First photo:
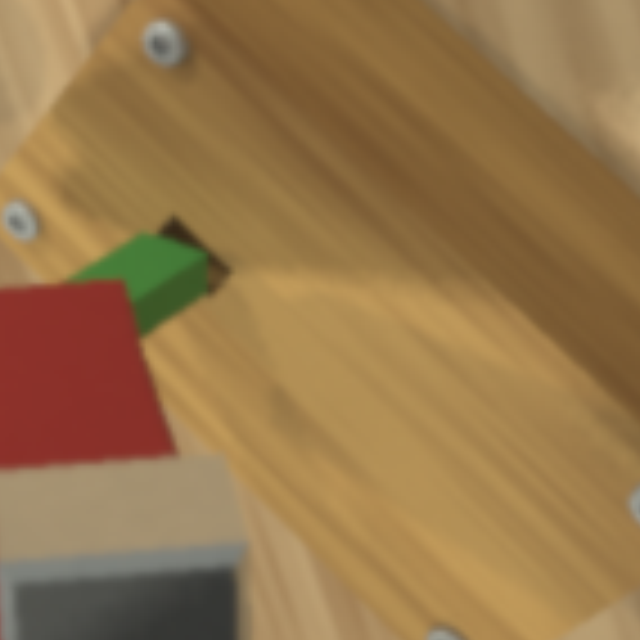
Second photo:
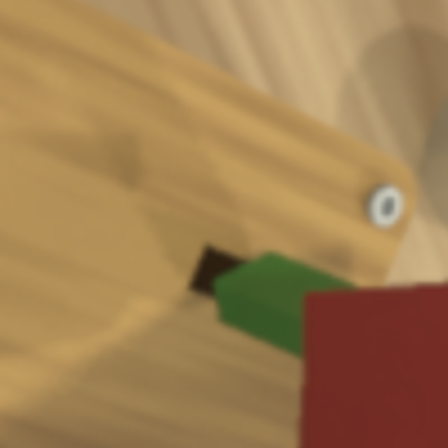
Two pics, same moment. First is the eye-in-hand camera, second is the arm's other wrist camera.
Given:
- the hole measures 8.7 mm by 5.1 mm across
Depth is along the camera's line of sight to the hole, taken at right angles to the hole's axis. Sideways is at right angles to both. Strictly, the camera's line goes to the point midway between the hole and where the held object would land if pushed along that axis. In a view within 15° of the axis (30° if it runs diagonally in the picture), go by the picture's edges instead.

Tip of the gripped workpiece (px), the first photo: (175, 262)
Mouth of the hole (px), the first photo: (191, 256)
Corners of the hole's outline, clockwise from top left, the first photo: (173, 215), (233, 273), (210, 297), (151, 239)
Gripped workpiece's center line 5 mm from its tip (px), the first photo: (146, 281)
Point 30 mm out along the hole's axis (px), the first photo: (40, 415)
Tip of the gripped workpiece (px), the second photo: (244, 285)
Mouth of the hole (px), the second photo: (226, 278)
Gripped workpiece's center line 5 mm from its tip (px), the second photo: (277, 299)
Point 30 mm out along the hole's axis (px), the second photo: (405, 360)
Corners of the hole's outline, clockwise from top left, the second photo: (206, 243), (264, 268), (245, 312), (187, 288)
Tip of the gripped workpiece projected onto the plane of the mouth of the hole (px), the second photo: (232, 279)
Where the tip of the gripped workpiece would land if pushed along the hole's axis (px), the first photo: (185, 251)
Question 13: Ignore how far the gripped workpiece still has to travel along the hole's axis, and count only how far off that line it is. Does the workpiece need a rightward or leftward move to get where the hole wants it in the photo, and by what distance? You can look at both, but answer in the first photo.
Rightward, 1 mm
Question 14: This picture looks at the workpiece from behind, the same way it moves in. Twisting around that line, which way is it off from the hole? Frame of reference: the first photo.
Counterclockwise.
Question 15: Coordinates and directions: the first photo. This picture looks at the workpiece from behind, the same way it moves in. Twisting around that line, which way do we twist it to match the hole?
Clockwise.
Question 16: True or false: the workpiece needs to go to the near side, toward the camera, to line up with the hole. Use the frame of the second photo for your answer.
True
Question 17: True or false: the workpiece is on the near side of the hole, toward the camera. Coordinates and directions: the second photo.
False
